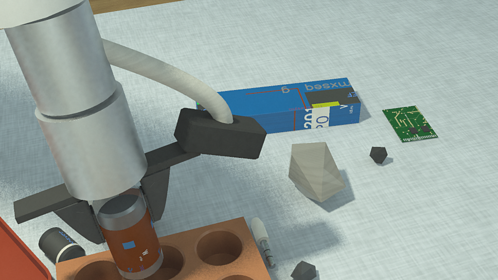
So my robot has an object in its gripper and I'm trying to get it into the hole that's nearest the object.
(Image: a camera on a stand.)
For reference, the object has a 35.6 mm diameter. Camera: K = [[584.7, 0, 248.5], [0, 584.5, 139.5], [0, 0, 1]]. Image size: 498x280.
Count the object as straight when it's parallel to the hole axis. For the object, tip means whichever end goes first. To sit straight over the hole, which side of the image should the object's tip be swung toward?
Left
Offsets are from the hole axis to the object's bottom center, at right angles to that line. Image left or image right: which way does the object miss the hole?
Image left
